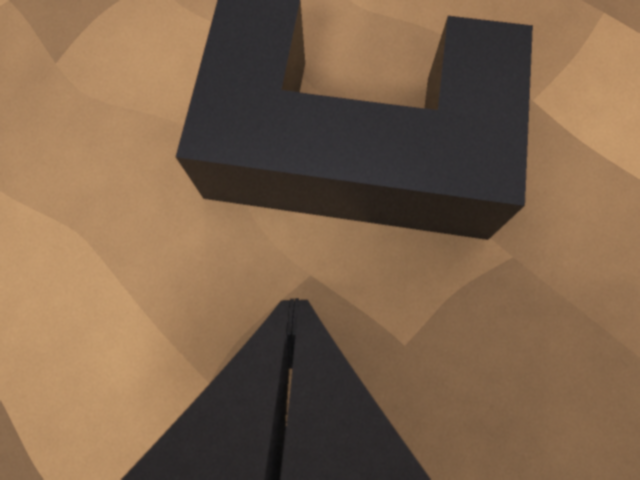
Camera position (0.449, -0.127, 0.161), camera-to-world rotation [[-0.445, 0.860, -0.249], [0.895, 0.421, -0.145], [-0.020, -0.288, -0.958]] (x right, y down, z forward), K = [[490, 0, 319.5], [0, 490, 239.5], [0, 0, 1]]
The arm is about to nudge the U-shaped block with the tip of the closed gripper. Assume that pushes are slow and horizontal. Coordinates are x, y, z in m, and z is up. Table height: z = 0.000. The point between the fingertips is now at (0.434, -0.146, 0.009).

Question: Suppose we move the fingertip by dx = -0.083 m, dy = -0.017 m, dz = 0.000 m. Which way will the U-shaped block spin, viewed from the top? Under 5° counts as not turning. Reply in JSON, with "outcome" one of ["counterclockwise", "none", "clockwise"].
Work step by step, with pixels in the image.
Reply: The push goes from (295, 314) to (359, 84).
In the image, it goes mostly up.
The center of mass is at (355, 130). Projected to the push's height, it's at (354, 141).
The push's line passes left of the center of mass.
Pushing up, left of the center of mass, turns it clockwise.
Answer: {"outcome": "clockwise"}

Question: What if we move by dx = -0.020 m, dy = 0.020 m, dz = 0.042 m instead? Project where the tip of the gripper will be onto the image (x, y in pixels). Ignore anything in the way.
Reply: (399, 251)

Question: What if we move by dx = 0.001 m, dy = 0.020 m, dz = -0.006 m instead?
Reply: (350, 349)

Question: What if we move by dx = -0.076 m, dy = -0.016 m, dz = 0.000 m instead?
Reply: (355, 101)

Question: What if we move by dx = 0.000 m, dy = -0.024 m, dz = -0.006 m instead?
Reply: (231, 284)

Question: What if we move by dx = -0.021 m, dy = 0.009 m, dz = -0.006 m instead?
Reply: (348, 273)

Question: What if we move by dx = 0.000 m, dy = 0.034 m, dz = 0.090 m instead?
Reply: (491, 333)
